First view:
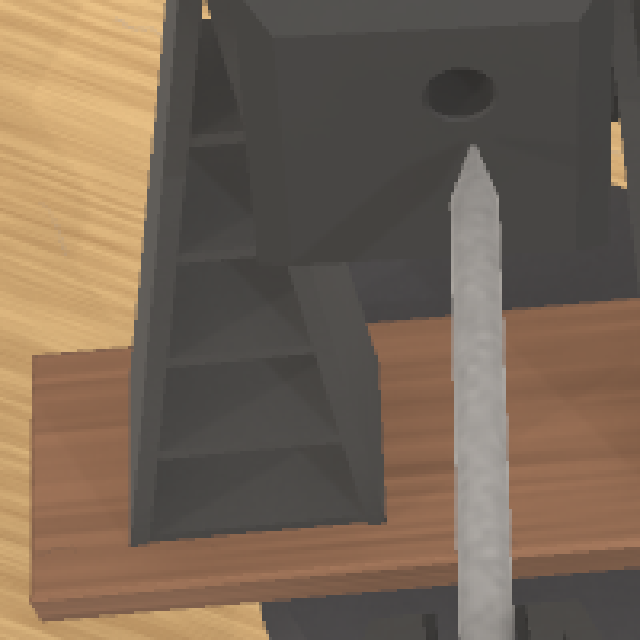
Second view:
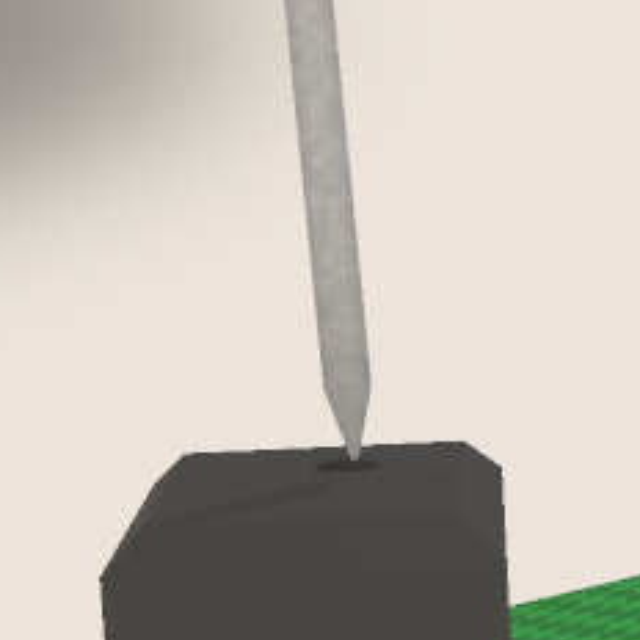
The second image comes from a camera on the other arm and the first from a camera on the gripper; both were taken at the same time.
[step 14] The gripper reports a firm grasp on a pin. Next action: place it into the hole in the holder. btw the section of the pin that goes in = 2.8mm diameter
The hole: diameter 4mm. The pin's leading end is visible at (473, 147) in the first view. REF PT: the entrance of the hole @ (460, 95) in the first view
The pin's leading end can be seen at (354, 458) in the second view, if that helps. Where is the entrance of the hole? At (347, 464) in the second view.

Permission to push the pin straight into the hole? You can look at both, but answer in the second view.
Not yet. Swing the pin's back end 2.3 degrees right, pivoting on its tip. Move the pin 3.4 mm to the far side. Then push it straight in.
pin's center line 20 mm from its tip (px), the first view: (480, 426)
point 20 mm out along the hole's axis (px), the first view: (481, 371)
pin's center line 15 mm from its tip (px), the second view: (328, 198)
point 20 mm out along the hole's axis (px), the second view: (327, 122)
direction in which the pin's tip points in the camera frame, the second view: [0.10, 0.99, 0.13]
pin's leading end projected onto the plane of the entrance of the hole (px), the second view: (355, 475)
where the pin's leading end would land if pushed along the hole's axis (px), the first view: (472, 135)
